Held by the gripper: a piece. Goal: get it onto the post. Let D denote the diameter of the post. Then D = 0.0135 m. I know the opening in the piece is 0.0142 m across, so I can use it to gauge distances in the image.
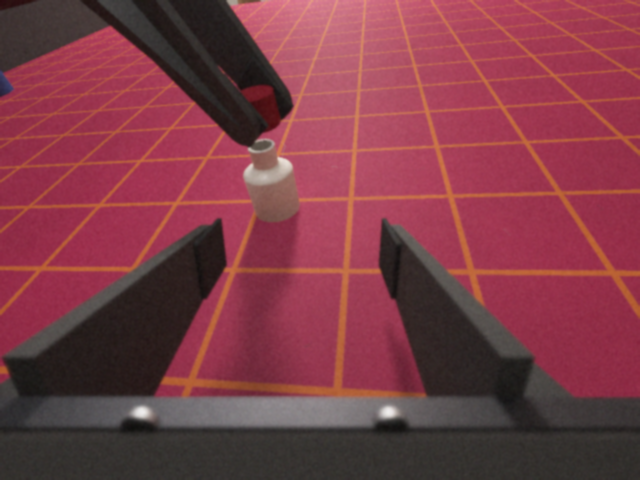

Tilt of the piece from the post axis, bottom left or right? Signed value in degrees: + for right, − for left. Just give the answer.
2
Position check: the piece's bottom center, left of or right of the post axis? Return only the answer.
right
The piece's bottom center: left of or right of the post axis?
right
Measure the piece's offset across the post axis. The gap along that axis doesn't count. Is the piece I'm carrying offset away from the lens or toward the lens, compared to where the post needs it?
It's offset away from the lens.
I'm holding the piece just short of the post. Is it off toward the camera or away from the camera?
It's off away from the camera.
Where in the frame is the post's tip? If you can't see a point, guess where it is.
(261, 145)
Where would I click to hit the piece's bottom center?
(262, 125)
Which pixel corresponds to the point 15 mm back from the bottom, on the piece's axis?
(253, 94)
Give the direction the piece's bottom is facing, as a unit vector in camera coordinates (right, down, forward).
[0.15, 0.70, 0.70]
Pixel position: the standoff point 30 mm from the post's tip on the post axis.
(244, 82)
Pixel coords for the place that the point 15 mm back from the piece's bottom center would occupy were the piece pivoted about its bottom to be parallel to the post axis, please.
(255, 93)
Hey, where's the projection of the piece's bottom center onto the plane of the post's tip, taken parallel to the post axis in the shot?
(267, 141)
